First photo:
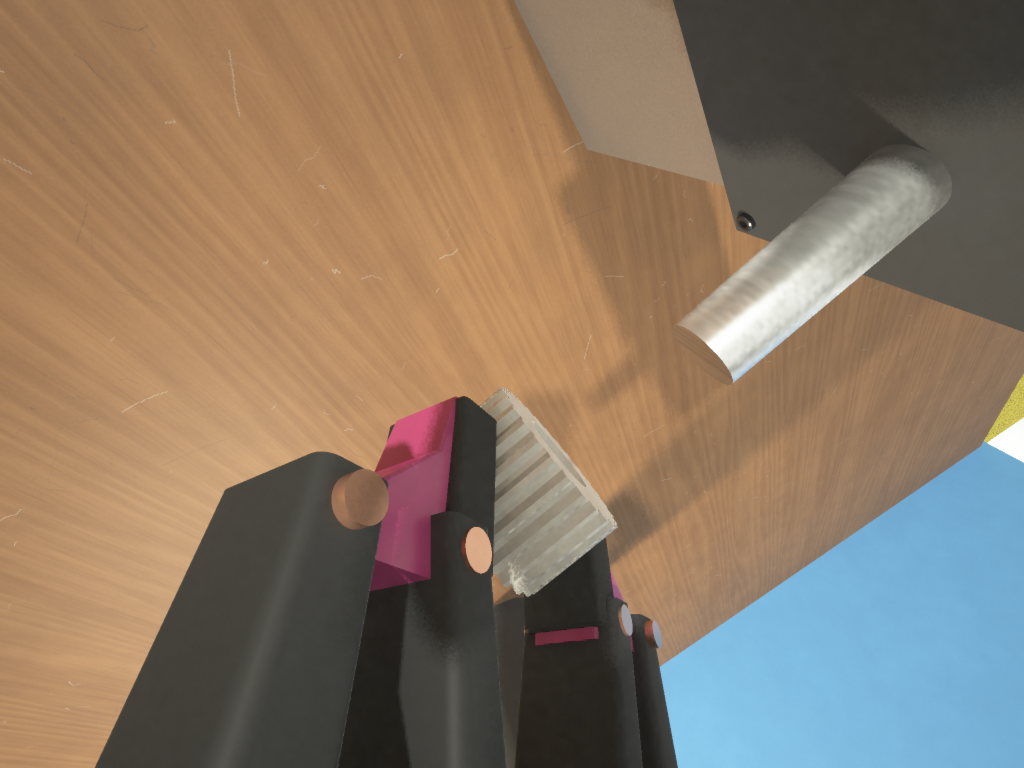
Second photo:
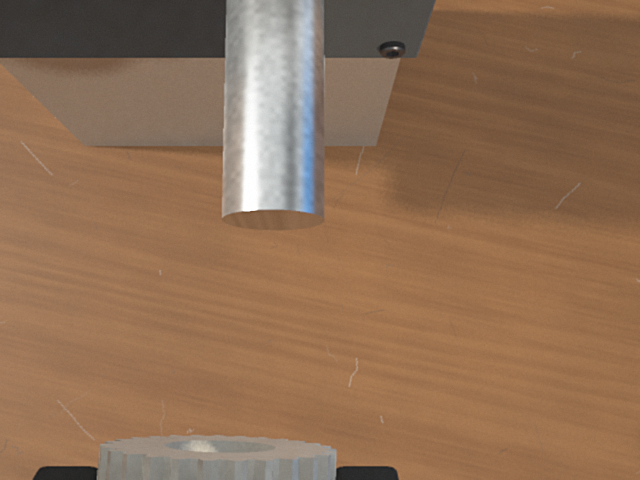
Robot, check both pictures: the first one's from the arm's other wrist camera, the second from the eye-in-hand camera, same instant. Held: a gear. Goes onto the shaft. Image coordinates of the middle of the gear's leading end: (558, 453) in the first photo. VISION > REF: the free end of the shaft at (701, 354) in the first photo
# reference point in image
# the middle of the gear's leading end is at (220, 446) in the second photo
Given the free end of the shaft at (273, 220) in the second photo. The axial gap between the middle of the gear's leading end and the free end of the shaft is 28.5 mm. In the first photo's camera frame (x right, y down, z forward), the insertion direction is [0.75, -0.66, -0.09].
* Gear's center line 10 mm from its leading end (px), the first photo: (511, 491)
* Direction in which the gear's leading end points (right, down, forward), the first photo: [0.76, -0.64, -0.06]
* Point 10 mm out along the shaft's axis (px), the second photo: (272, 296)
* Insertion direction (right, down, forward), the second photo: [0.00, -0.99, 0.17]
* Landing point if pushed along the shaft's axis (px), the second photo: (225, 219)
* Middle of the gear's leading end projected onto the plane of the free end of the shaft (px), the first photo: (695, 335)
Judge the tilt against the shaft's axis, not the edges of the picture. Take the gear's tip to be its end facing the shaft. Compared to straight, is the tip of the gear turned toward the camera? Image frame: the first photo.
No
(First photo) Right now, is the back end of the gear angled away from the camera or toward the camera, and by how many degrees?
Toward the camera, 1.6 degrees
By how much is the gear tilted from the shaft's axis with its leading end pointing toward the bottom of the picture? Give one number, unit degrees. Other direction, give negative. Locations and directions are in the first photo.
1.2
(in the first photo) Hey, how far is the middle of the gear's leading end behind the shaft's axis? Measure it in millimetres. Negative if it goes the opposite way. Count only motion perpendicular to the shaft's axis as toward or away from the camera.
-6
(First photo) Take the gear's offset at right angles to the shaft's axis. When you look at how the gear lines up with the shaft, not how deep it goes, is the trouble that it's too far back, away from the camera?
No
